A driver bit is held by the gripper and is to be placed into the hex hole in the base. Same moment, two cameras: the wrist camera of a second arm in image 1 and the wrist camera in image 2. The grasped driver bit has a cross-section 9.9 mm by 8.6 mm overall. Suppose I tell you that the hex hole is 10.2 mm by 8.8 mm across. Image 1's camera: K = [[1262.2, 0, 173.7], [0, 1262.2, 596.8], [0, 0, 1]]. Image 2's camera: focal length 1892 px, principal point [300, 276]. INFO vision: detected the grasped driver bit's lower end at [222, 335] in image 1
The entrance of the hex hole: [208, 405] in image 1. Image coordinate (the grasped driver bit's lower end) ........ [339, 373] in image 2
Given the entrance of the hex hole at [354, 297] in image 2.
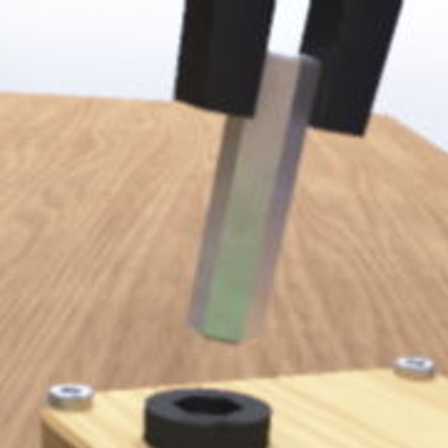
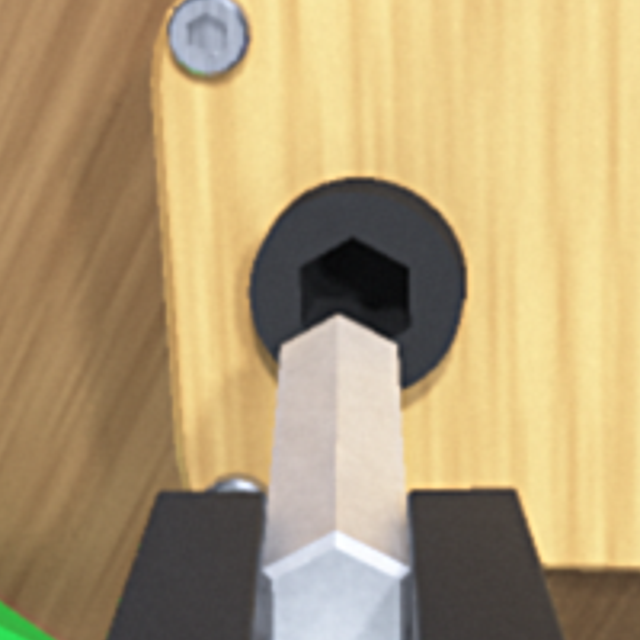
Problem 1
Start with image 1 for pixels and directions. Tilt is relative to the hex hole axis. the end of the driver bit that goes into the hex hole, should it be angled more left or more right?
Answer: right

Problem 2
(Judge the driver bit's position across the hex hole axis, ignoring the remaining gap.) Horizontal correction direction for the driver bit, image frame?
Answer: left

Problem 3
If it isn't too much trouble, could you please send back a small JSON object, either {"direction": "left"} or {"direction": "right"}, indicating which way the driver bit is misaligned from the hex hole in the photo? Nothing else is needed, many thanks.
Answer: {"direction": "right"}

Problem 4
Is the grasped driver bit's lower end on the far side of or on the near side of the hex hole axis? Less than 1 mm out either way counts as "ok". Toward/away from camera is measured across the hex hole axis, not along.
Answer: near side

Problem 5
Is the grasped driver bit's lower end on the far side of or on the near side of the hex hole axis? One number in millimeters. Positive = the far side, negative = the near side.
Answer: -2.3
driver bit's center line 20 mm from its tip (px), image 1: [255, 176]
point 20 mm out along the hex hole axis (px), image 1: [218, 253]
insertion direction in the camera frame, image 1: [-0.05, 0.90, 0.42]
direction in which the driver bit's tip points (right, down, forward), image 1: [-0.19, 0.89, 0.42]
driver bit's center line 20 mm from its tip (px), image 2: [338, 497]
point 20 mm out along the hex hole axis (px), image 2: [320, 387]
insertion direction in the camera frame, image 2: [0.15, -0.30, 0.94]
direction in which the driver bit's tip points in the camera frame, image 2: [0.02, -0.36, 0.93]
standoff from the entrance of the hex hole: 10.1 mm
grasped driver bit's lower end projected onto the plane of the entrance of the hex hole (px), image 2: [355, 329]
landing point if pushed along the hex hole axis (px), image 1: [216, 411]
